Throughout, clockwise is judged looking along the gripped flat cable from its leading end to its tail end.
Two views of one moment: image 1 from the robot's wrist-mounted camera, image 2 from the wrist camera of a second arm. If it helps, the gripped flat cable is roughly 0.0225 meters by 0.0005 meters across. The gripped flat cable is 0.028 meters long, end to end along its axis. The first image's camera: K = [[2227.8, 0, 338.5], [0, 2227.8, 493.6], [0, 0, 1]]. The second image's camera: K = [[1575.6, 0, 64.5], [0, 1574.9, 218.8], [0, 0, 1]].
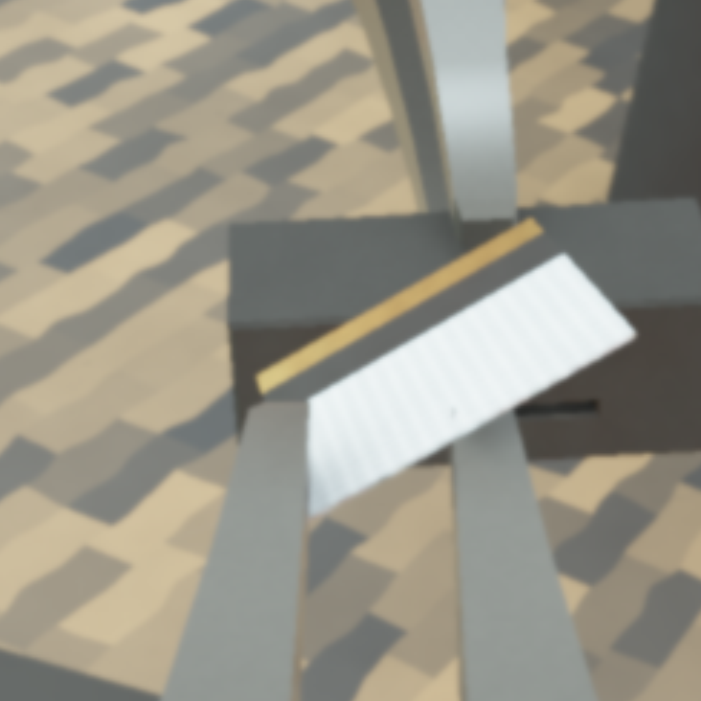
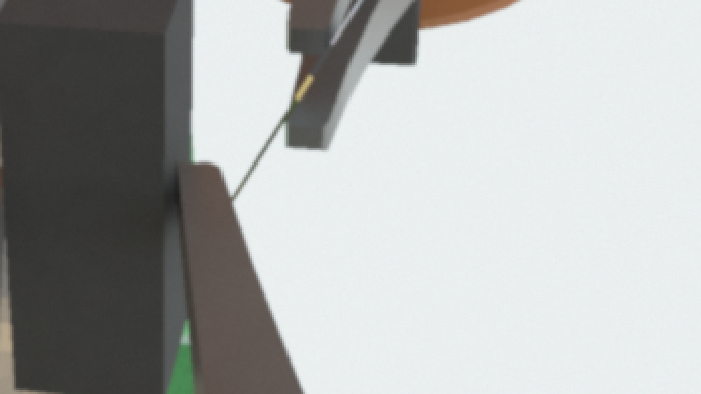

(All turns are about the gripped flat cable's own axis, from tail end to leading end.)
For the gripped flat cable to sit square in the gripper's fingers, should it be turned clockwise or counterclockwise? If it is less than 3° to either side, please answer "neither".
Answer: counterclockwise
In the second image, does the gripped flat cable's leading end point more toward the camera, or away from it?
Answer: toward
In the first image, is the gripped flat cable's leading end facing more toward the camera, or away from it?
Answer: away
